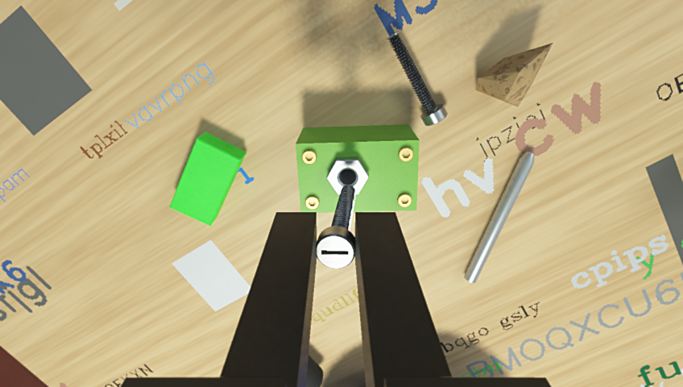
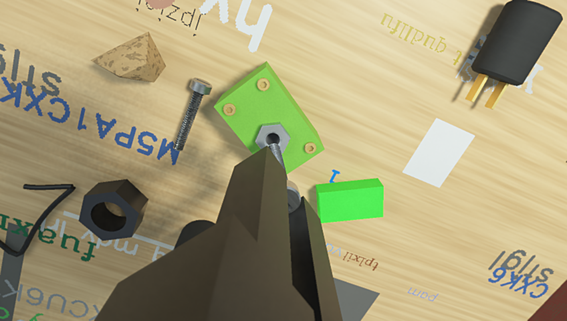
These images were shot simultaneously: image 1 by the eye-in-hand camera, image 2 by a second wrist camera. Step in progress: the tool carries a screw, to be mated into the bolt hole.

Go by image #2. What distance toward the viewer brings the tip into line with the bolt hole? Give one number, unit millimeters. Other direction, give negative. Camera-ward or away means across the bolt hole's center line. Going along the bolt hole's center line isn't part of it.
-0.6
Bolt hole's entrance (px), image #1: (347, 177)
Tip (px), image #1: (348, 191)
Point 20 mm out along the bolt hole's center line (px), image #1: (347, 196)
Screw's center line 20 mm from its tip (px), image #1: (343, 215)
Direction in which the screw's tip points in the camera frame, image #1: [0.12, -0.39, 0.92]
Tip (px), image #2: (273, 148)
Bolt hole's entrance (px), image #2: (272, 140)
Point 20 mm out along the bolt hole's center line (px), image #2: (273, 155)
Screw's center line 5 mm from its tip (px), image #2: (274, 153)
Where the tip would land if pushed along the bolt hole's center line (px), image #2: (273, 139)
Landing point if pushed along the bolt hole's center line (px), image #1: (348, 179)
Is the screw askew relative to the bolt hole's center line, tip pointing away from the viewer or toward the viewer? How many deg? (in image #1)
1 degree toward
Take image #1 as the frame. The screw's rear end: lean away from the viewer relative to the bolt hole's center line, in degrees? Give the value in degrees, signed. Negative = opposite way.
1
